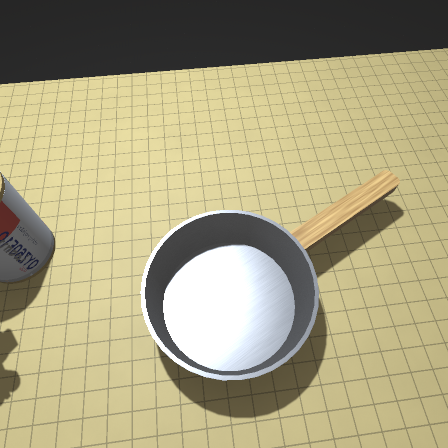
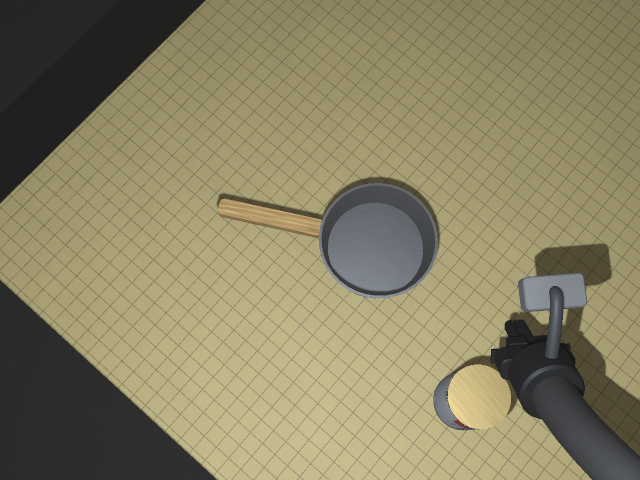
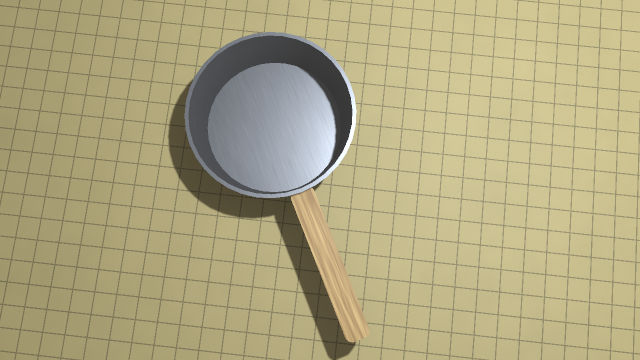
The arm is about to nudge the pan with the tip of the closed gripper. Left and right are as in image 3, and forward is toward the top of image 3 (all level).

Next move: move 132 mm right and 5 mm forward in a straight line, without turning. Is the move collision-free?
No
